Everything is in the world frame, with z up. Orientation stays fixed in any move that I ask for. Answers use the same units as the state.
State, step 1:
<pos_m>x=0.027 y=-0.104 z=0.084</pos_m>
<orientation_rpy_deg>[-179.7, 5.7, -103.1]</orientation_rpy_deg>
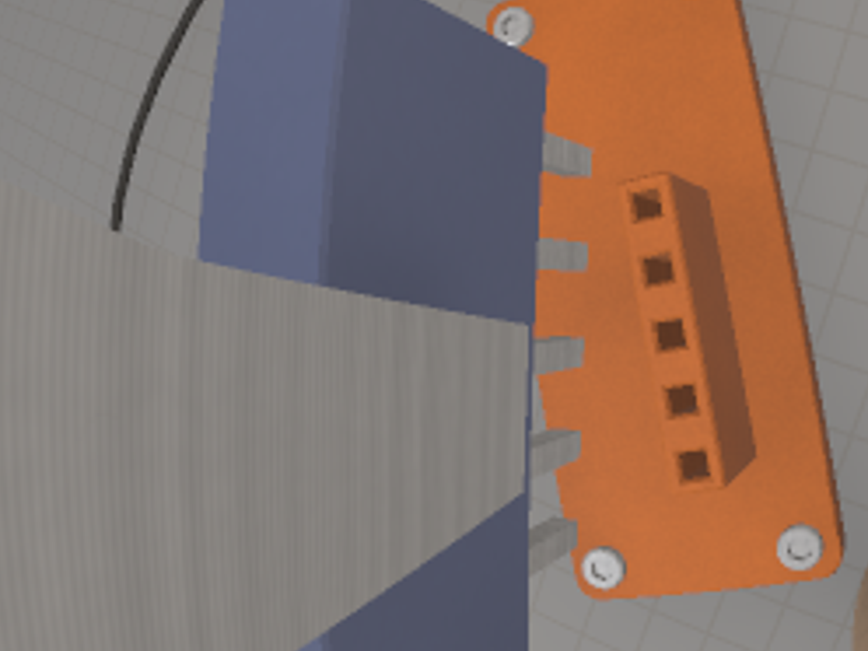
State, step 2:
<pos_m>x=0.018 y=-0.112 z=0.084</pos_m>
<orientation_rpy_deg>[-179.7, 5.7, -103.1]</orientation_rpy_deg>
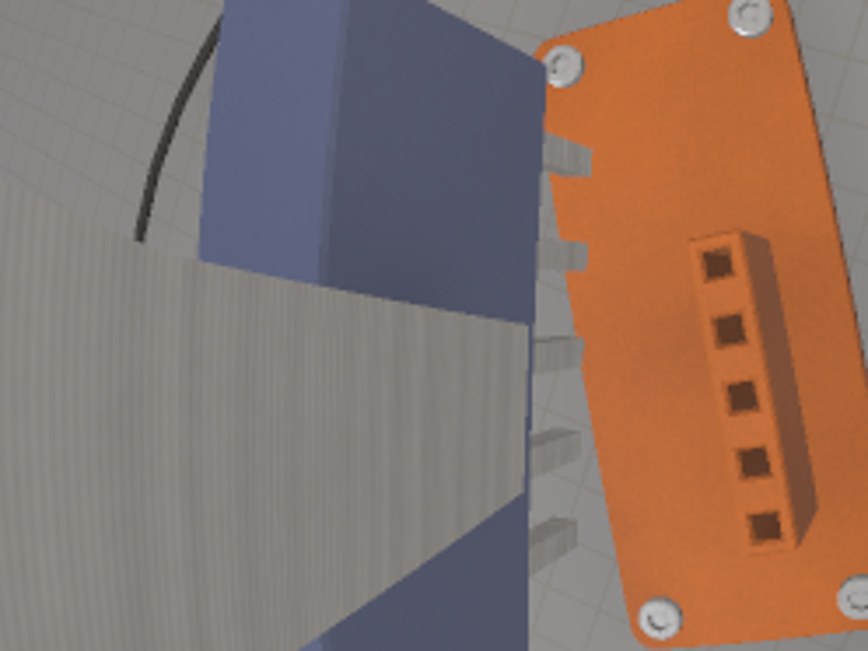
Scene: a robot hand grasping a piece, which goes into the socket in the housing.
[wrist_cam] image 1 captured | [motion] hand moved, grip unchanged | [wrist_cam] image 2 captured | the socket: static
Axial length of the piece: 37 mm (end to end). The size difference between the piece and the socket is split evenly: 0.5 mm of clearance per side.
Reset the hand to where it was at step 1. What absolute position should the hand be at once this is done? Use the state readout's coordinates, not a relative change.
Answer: x=0.027 y=-0.104 z=0.084

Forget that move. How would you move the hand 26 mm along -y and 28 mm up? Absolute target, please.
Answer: x=0.018 y=-0.138 z=0.112
